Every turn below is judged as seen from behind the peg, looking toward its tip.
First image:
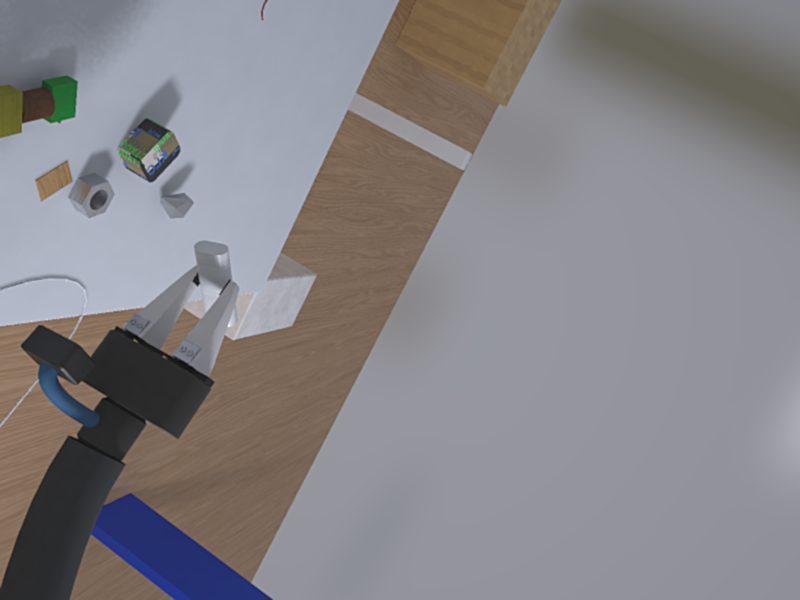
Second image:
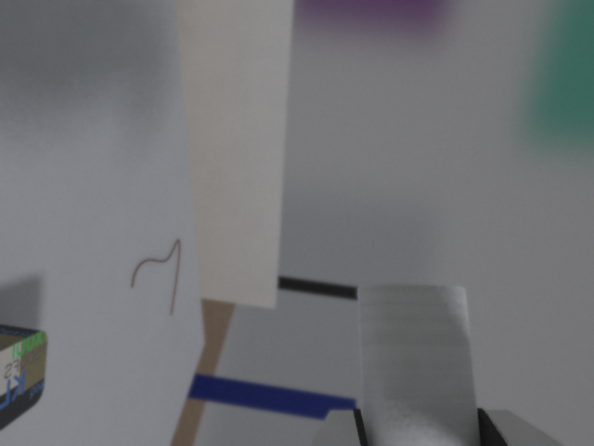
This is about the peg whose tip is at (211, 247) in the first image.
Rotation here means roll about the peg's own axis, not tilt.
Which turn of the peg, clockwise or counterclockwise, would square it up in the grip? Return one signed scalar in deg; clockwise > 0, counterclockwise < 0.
-18
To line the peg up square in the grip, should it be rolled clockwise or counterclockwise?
Counterclockwise
